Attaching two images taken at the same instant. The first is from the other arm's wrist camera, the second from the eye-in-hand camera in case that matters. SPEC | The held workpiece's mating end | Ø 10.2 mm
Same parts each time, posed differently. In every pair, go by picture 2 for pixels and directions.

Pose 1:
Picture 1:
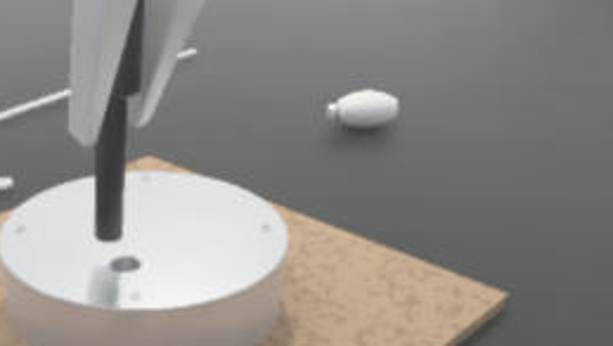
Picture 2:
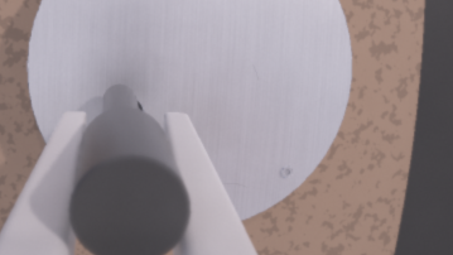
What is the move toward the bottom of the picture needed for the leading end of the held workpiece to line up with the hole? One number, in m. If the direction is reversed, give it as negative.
0.0058

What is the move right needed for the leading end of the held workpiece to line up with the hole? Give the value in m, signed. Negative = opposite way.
0.0021
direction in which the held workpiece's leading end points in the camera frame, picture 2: [-0.03, -0.14, 0.99]

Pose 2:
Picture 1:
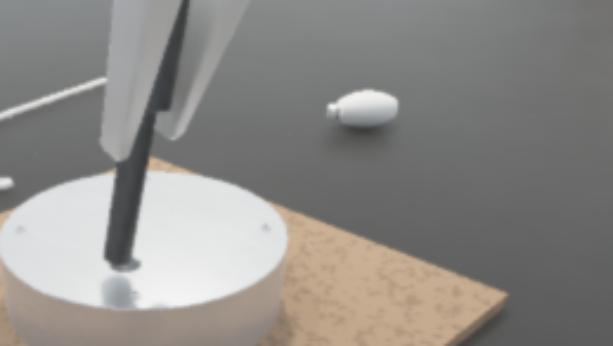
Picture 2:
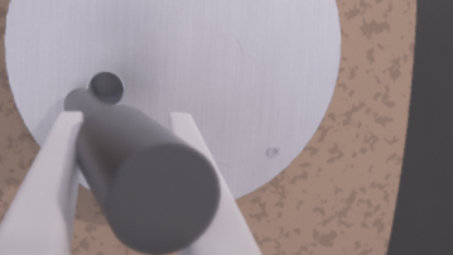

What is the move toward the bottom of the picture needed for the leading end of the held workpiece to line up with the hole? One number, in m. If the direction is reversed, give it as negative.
-0.0036

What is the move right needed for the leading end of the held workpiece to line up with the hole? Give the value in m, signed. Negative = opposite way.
0.0074
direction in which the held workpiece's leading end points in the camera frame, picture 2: [-0.23, -0.11, 0.97]

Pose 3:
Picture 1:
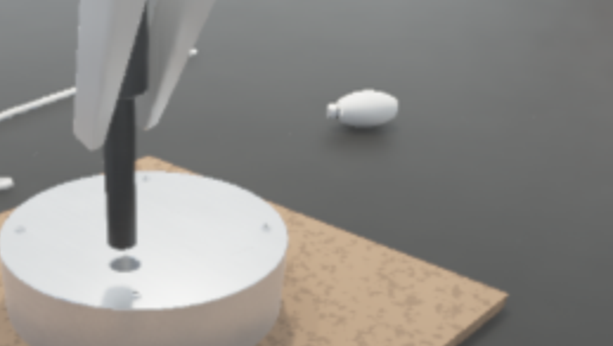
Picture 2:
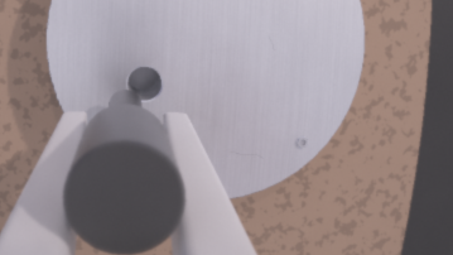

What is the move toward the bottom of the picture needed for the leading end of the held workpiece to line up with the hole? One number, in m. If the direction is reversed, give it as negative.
-0.0053

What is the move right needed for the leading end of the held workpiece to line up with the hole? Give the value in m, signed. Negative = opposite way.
0.0063
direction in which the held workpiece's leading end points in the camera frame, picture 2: [0.00, -0.09, 1.00]

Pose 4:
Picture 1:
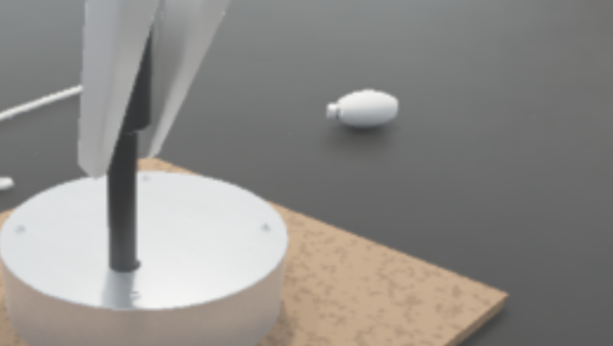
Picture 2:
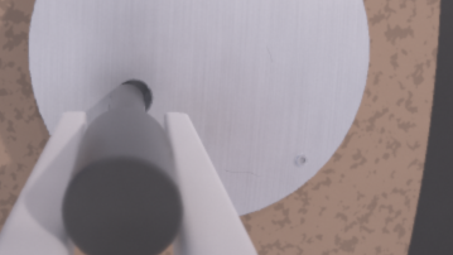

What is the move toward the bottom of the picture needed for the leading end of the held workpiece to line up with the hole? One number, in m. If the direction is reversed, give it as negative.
-0.0005

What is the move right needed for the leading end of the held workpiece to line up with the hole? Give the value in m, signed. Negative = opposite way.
0.0018
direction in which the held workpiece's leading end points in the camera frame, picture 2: [0.01, -0.14, 0.99]

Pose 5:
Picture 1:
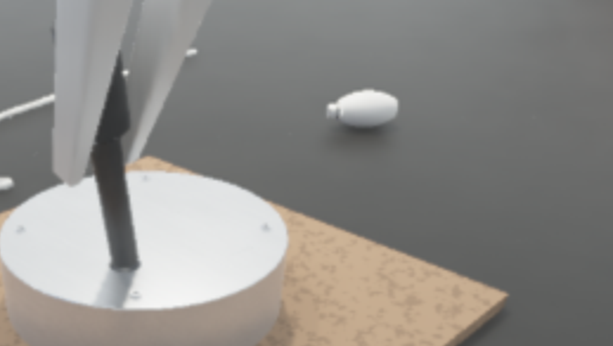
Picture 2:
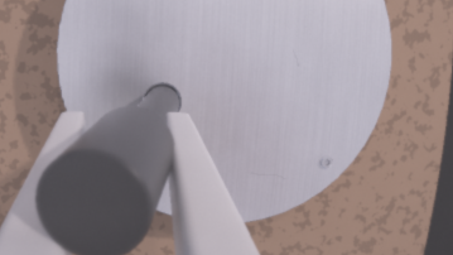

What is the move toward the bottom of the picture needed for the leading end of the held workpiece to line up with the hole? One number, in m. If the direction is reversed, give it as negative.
0.0001

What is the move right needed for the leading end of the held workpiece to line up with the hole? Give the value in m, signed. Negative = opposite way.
0.0000
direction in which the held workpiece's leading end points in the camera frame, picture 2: [0.19, -0.12, 0.97]
